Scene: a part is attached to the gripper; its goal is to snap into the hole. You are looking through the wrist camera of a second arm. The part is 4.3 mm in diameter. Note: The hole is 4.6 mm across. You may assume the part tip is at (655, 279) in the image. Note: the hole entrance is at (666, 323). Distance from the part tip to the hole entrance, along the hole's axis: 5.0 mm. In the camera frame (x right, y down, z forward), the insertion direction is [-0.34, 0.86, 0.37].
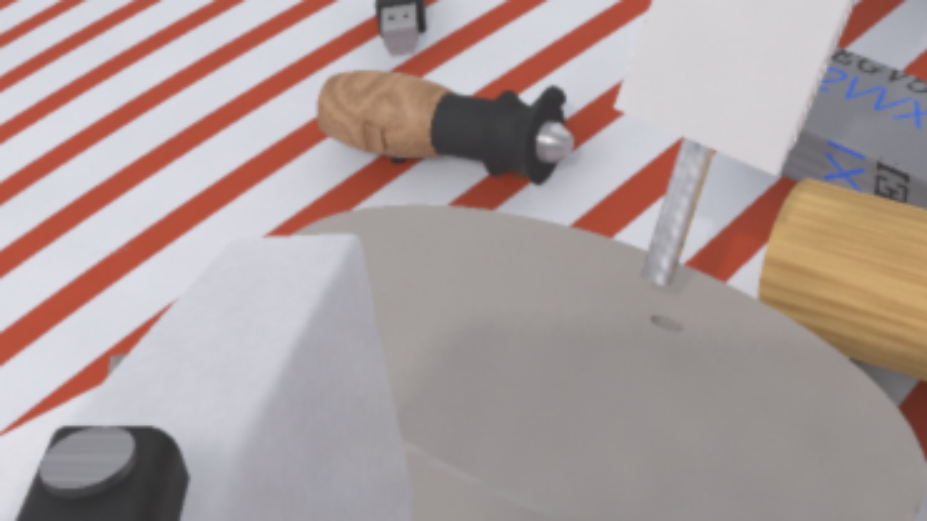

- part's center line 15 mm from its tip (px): (690, 171)
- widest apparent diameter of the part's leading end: 33 px
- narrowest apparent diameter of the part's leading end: 7 px
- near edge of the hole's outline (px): (664, 329)
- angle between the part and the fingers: 10.2°
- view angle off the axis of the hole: 69.6°
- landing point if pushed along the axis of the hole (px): (643, 313)
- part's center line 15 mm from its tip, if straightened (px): (694, 174)
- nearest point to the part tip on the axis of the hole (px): (679, 289)
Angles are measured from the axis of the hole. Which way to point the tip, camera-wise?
Away from the camera.
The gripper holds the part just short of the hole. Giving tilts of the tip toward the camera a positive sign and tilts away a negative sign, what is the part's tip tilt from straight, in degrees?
+6.4°
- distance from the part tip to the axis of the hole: 3.3 mm
